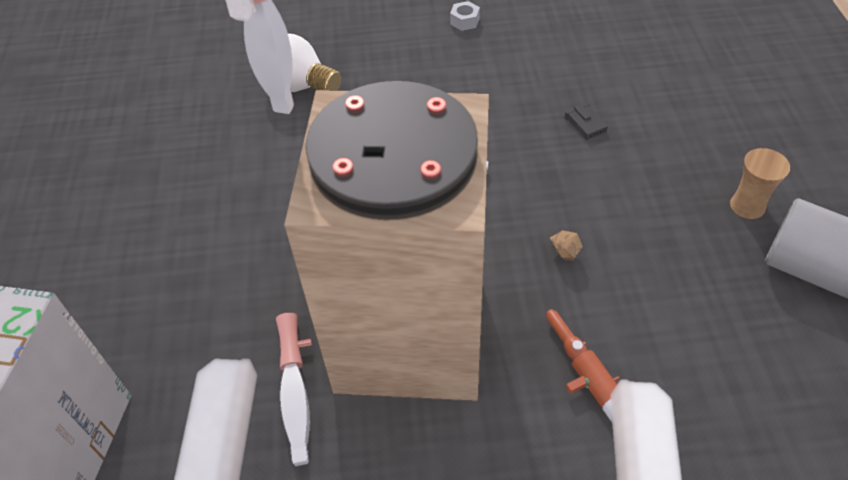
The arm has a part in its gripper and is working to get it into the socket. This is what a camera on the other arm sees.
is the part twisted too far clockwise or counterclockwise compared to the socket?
clockwise
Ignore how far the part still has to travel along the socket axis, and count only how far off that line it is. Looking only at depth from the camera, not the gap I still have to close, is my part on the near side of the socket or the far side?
It's on the far side.
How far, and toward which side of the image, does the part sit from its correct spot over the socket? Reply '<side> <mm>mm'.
left 25mm
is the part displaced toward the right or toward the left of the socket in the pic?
toward the left
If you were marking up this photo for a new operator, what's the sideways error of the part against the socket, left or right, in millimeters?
Left, 25 mm
